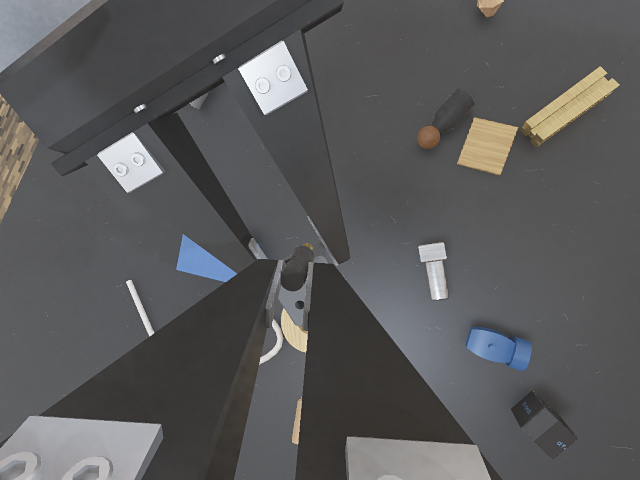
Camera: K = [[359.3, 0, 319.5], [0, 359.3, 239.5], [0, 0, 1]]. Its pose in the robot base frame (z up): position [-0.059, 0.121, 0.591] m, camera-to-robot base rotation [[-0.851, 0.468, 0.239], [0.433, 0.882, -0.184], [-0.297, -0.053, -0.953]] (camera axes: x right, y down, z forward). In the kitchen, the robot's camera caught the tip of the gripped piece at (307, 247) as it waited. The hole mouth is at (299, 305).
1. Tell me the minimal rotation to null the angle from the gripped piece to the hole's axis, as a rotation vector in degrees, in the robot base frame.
[-6, -2, 1]
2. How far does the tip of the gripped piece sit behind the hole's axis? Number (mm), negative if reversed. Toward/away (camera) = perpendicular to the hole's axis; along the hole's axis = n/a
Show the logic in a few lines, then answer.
Leading end at (307, 247), hole at (299, 305)
Gap along the axis ≈ 10.0 mm
Pushed straight in, it lands at (309, 237)
Its miss has a component of 67.8 px toward the viewer
Scale that way ≈ 2.05 px/mm
Offset = 67.8 / 2.05 = 33.1 mm
=> -33.1
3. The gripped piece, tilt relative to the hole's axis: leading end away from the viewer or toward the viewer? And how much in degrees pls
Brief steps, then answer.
If it were straight, the gripped piece would be seen about 25° from end-on
It's seen about 23° from end-on
Its back end leans 25 - 23 = 2° toward the viewer, so its leading end points away from the viewer
=> 2° away
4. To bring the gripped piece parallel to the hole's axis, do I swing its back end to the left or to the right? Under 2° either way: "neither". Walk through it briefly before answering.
Leading end at (307, 247)
20 mm back along its center line: (297, 268)
If it were straight, that would be at (302, 272)
The difference has a component of 6.1 px to the left
At about 3.01 px/mm, that's 6.1 / 3.01 = 2.0 mm
Its back end leans asin(2.0 / 20) = 6° that way, so its leading end points to the right
=> right
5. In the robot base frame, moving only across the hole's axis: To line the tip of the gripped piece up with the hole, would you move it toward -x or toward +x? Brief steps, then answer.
Move to the right ≈ 1.0 mm, along [-0.75, 0.57, -0.33]
Move away from the viewer ≈ 33.0 mm, along [0.66, 0.65, -0.38]
x: 1.0 × -0.75 + 33.0 × 0.66 = 21.0 mm
=> +x
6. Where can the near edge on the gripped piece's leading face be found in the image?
(308, 242)
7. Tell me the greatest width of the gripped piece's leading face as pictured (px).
11
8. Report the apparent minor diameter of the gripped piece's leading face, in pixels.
10
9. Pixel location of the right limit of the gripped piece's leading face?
(312, 248)
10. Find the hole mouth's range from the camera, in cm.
16.3 cm
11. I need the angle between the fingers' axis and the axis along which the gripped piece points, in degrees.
7
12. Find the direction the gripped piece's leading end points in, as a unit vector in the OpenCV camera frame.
[0.13, -0.33, 0.94]
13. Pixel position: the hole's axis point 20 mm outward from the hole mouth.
(295, 333)
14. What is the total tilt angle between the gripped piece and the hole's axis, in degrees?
7
